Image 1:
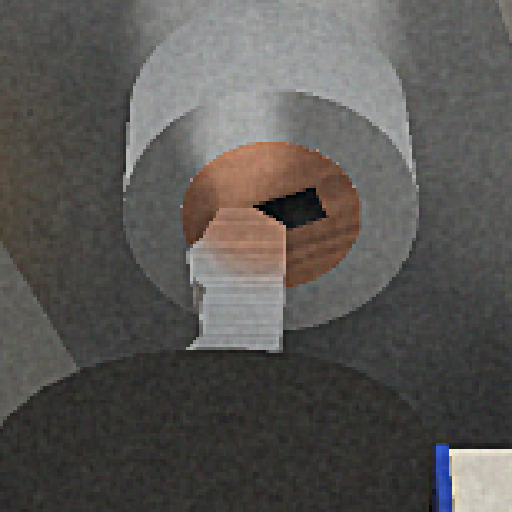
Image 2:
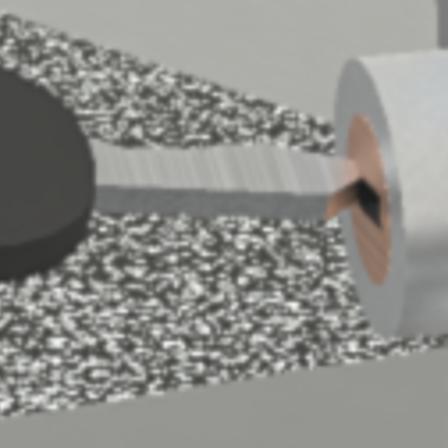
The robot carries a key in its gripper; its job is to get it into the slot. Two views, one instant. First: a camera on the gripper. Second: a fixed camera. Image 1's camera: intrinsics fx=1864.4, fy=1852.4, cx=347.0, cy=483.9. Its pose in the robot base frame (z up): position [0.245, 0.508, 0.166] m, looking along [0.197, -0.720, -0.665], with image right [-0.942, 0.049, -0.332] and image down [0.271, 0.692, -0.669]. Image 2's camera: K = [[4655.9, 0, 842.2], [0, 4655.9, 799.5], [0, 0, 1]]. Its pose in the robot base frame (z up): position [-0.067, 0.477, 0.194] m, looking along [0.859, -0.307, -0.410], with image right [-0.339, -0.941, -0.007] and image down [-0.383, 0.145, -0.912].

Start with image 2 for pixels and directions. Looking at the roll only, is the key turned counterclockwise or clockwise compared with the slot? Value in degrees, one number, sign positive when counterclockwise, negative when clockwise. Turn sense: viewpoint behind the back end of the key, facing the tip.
-20

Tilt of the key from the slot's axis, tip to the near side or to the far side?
Far side

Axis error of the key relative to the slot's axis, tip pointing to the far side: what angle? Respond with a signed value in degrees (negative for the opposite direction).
3

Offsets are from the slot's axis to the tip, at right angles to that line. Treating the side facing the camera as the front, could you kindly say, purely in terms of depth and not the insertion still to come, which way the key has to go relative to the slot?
Toward the front

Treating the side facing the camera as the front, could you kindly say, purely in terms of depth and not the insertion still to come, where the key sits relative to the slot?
Behind it

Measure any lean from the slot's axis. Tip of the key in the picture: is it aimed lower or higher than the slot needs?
lower

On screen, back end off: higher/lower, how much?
Higher, 8°
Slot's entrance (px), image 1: (271, 217)
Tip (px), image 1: (237, 221)
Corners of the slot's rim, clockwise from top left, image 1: (215, 217), (313, 186), (327, 217), (230, 247)
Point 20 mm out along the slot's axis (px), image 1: (277, 394)
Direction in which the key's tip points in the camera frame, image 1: [0.00, -0.58, 0.81]
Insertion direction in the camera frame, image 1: [-0.05, -0.69, 0.72]
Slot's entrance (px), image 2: (368, 200)
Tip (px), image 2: (355, 181)
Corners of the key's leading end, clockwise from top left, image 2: (355, 160), (361, 176), (355, 203), (350, 187)
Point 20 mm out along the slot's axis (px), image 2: (112, 227)
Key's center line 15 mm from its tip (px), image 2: (165, 174)
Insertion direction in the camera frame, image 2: [0.94, -0.15, 0.31]
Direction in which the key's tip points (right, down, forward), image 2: [0.93, -0.01, 0.37]
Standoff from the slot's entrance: 0.4 mm
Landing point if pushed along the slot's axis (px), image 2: (360, 181)
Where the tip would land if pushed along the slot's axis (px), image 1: (237, 218)

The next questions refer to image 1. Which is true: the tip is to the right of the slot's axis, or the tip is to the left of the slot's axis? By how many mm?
2.5 mm left

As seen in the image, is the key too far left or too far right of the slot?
Too far left
